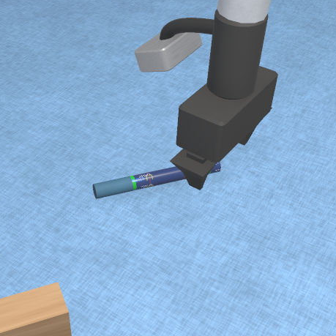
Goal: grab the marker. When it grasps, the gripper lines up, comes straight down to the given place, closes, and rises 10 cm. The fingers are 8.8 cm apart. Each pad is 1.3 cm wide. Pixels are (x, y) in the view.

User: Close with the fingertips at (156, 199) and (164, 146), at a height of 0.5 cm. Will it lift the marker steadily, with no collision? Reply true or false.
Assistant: true
